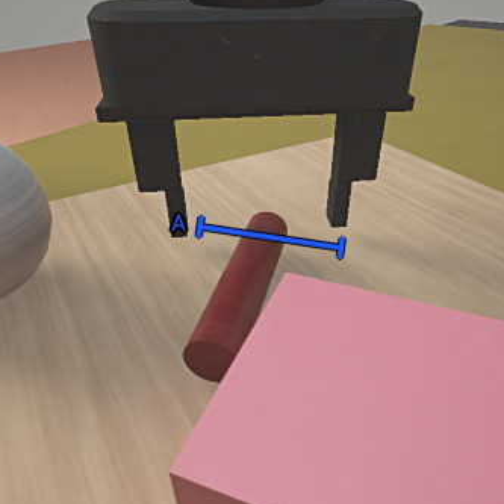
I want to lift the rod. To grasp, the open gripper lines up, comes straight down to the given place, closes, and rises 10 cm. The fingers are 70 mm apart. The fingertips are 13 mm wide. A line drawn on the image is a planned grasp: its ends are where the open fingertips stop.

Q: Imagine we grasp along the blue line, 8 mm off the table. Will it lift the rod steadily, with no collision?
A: Yes
